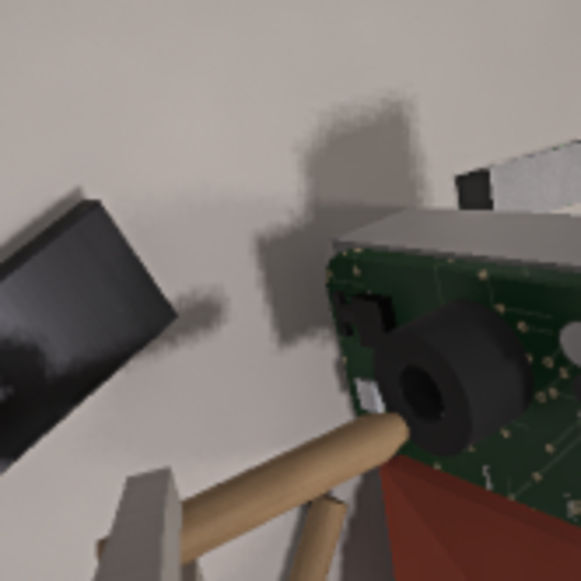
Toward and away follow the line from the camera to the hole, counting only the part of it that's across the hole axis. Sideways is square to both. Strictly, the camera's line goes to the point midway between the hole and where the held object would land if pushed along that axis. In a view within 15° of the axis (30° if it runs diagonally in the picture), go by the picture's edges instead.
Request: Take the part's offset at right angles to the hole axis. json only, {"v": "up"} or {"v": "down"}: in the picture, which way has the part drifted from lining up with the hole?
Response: {"v": "down"}
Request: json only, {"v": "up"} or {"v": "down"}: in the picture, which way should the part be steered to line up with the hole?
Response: {"v": "up"}
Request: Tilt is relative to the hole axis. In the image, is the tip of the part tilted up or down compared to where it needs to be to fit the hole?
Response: down
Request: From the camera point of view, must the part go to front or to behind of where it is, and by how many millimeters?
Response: To behind, 5 mm
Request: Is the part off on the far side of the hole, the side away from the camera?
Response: No
